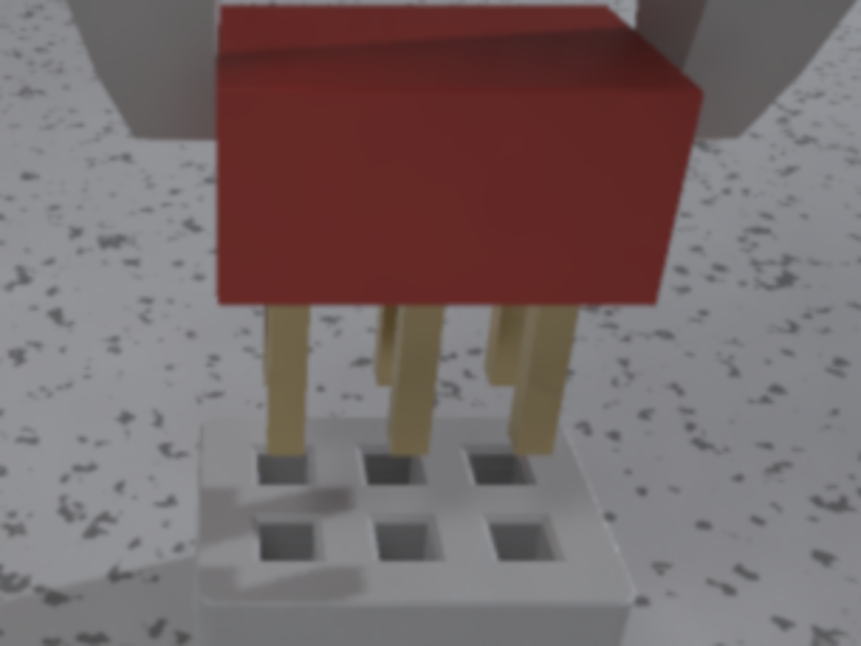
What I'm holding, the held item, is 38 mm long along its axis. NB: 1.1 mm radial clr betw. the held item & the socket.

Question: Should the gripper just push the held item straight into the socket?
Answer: Yes. It's lined up and straight, so slide it straight in.
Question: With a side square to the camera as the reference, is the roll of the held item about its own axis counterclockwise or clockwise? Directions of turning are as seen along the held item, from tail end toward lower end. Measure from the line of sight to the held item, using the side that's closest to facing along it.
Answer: counterclockwise
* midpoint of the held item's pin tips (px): (399, 409)
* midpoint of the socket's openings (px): (397, 498)
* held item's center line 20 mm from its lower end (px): (416, 232)
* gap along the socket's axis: 11 mm
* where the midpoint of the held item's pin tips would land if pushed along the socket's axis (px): (390, 494)
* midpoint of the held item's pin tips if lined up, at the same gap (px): (405, 413)
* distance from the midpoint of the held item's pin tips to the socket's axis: 1 mm
